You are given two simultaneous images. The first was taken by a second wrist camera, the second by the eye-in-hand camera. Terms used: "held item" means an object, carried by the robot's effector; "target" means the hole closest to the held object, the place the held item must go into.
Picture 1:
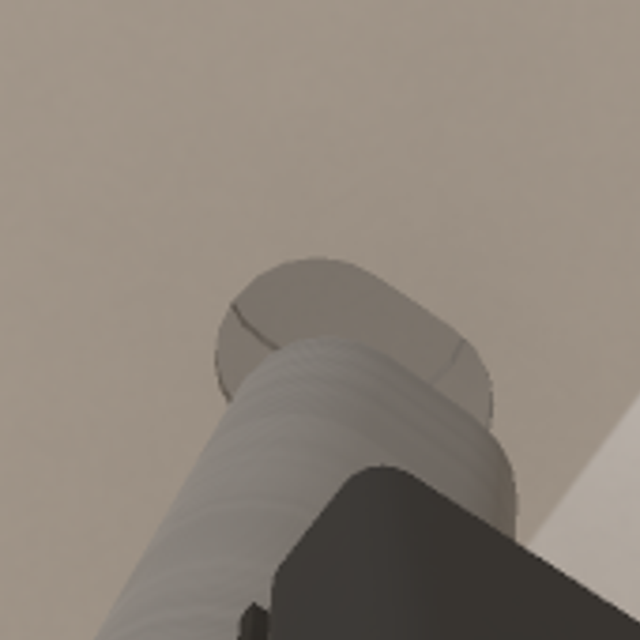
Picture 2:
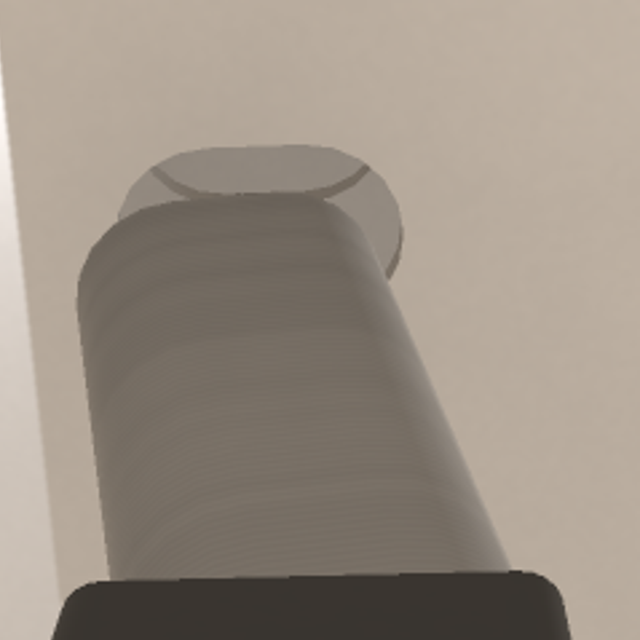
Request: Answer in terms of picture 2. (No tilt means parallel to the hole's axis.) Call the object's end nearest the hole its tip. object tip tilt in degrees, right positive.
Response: -8
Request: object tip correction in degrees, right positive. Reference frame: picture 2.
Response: 8
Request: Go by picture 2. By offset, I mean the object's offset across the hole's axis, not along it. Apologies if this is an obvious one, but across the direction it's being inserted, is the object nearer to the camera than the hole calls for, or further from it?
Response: nearer
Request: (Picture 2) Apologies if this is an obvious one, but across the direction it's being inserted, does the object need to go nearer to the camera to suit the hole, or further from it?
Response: further
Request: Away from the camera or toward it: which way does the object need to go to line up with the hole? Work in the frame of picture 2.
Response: away
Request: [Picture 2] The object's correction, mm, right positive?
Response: 1.5 mm
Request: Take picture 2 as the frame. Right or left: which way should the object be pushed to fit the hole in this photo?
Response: It should be pushed to the right.
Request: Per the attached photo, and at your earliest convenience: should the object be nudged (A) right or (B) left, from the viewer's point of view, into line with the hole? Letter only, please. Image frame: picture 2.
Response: A
